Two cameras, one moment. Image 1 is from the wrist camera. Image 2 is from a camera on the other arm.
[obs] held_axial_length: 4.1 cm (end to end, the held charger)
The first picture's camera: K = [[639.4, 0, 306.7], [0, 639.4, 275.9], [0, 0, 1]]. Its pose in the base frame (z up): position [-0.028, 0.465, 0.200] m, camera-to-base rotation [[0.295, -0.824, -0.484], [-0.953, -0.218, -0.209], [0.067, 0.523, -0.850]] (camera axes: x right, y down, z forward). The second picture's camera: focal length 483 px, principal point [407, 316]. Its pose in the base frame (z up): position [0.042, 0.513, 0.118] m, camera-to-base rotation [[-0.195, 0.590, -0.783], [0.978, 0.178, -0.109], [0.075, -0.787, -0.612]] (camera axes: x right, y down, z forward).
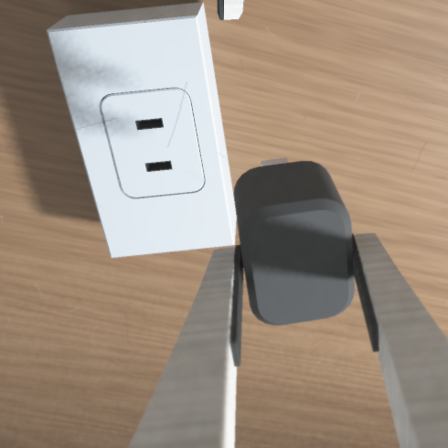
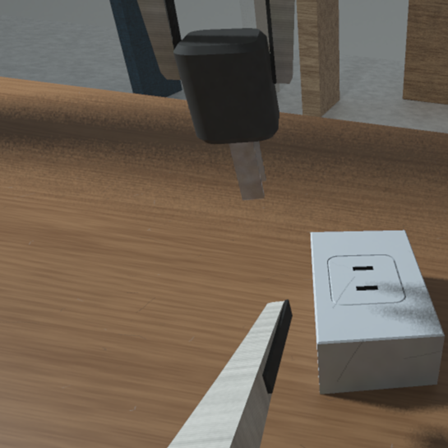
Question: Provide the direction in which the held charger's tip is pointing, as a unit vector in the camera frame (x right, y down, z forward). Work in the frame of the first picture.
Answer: [-0.15, -0.51, 0.85]
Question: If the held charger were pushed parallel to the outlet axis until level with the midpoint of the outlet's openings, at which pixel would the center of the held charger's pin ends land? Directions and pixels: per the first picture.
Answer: [273, 140]
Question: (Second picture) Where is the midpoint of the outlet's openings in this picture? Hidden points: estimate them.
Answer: [365, 277]
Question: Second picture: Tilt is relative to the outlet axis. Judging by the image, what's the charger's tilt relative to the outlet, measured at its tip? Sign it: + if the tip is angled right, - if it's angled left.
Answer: 5°
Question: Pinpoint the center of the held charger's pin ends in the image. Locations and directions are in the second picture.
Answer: [255, 190]
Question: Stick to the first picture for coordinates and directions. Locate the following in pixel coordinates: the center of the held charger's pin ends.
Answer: [276, 185]
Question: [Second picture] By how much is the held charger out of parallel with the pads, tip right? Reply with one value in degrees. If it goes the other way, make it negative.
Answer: 5
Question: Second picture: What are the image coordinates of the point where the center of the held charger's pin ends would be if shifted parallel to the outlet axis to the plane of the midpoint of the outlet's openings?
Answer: [266, 278]
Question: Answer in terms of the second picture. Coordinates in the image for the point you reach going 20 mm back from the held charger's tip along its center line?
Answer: [240, 122]
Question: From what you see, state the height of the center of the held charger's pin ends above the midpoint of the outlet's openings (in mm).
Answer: 32
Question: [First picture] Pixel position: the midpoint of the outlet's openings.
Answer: [154, 145]
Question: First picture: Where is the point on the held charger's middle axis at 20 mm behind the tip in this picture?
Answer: [286, 221]
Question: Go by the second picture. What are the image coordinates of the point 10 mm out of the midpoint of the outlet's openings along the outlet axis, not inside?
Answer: [365, 253]
